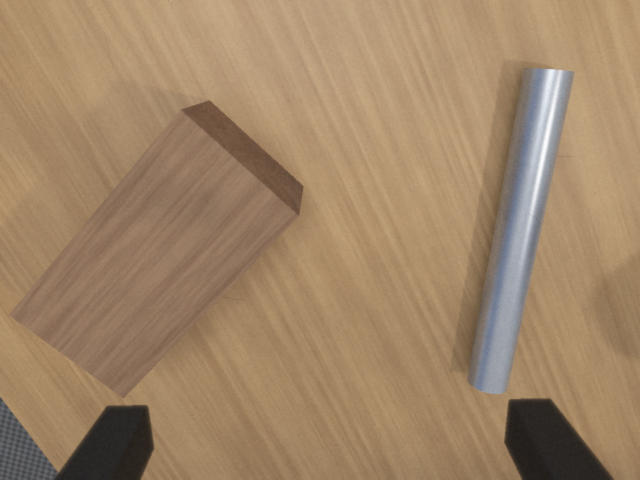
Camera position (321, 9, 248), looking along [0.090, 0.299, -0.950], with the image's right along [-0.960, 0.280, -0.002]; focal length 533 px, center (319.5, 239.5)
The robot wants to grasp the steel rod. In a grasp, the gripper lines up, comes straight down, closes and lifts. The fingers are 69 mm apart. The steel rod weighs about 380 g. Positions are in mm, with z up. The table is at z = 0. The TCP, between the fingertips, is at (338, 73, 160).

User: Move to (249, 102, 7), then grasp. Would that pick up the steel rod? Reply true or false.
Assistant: true
